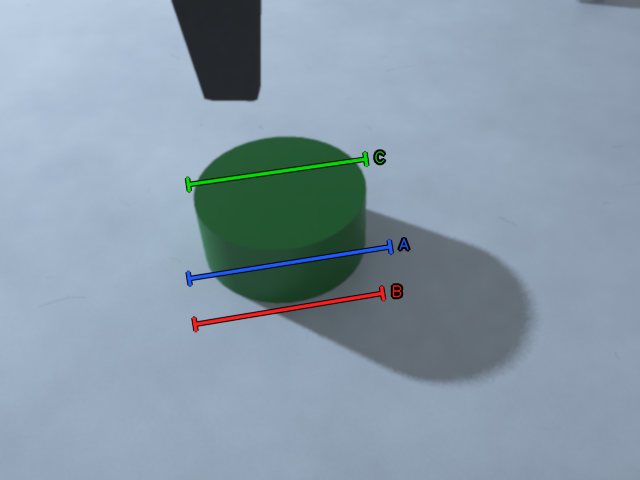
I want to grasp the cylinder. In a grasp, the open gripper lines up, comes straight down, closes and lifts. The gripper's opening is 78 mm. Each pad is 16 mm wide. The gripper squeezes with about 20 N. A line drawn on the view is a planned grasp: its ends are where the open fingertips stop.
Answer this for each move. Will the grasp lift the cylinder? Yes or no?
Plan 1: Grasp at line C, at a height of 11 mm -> No
